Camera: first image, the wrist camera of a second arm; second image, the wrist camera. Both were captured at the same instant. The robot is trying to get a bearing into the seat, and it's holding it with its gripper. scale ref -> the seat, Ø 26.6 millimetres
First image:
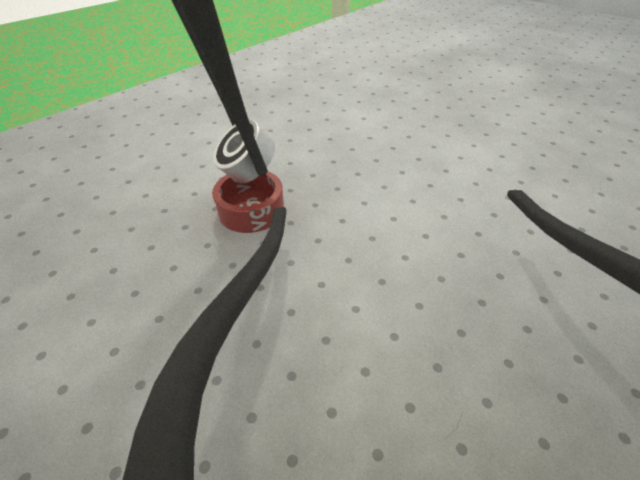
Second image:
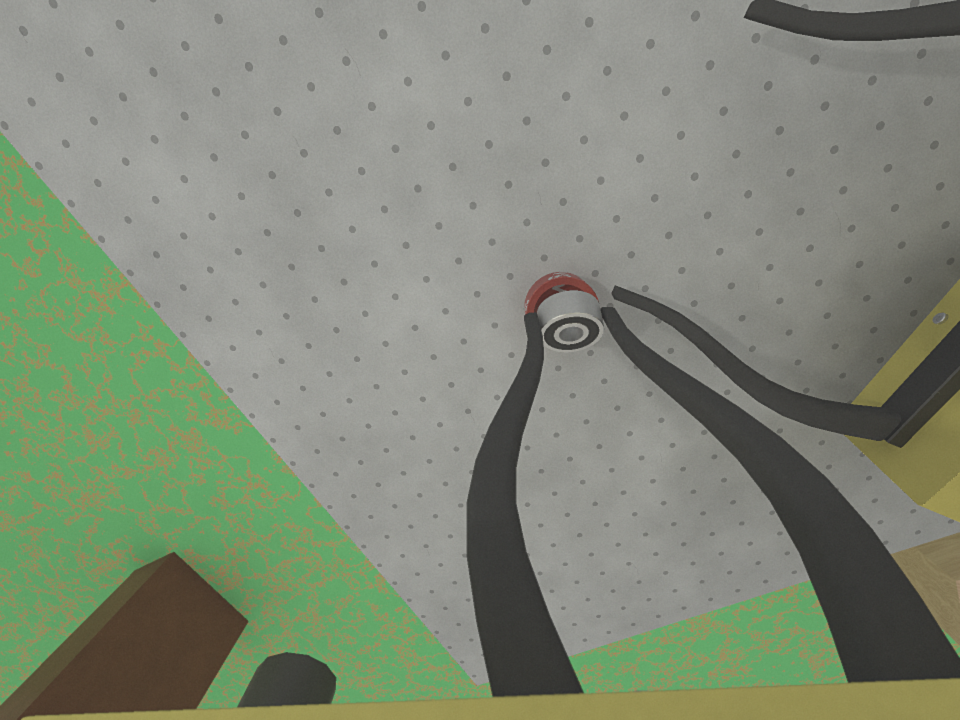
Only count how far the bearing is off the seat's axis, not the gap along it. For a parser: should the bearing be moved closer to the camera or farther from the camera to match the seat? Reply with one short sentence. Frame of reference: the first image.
It should be moved closer to the camera.
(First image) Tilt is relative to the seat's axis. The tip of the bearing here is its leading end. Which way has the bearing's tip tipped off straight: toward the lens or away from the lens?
Away from the lens, by 6°.
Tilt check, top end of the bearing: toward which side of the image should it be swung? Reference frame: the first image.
Right
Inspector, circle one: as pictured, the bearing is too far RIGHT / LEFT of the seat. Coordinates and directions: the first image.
Right
